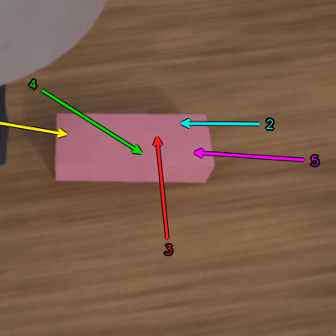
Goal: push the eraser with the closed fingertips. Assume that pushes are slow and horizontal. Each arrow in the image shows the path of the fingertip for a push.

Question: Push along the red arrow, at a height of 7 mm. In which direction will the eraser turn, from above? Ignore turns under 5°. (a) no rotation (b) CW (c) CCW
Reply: c
